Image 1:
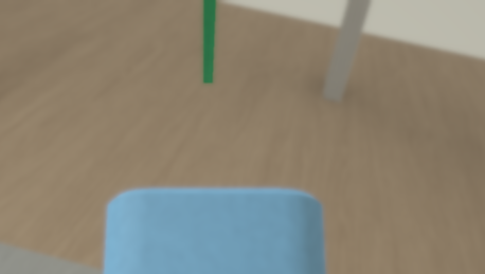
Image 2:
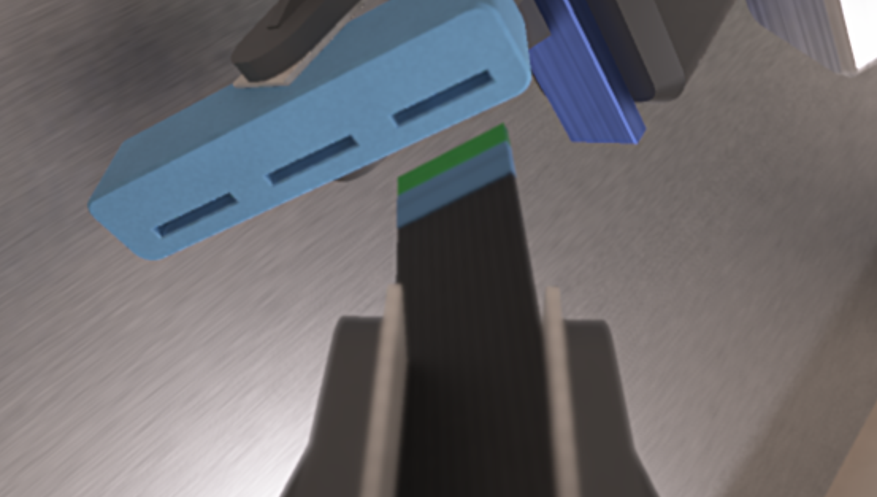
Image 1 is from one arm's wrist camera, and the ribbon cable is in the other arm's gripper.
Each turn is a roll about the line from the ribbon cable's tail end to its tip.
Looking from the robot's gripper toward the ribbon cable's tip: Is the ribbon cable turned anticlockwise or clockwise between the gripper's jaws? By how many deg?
anticlockwise, 30°
